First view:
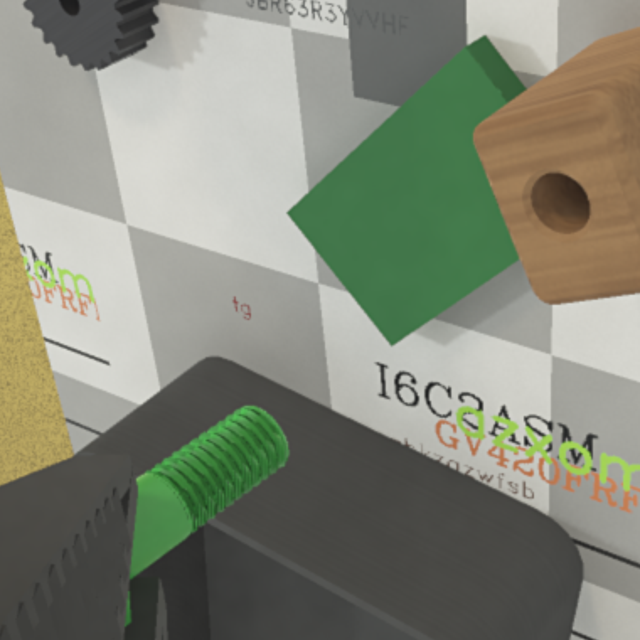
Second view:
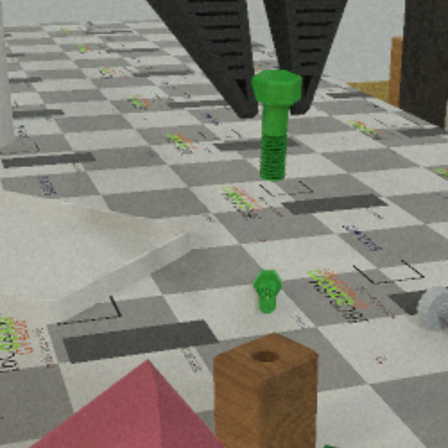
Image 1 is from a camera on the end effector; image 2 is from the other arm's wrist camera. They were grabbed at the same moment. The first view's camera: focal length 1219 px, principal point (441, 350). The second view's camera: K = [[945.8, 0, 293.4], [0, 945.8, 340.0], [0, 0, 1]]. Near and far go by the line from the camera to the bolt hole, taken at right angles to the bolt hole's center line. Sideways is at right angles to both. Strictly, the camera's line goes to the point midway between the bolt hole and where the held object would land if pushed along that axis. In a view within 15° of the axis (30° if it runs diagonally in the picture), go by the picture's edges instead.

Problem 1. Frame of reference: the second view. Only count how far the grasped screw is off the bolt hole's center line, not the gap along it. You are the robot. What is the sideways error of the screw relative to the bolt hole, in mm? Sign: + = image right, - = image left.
+1.7 mm

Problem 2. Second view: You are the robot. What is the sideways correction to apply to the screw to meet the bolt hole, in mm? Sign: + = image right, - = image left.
-1.7 mm

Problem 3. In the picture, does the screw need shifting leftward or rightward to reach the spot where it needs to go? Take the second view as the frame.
It needs shifting leftward.

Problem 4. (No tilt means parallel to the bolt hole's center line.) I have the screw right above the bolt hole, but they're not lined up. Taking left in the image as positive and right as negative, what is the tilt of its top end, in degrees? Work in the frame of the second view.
-2°

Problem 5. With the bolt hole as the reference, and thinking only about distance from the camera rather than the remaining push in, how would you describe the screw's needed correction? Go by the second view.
Further from the camera

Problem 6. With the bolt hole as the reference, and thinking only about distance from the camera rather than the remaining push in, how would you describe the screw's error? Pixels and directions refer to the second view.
Closer to the camera than the target

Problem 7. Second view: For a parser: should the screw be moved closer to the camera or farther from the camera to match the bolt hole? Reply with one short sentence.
It should be moved farther from the camera.

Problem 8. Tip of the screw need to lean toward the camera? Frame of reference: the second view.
Yes

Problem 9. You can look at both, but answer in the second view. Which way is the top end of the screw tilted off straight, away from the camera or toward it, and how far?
Toward the camera, 6 degrees
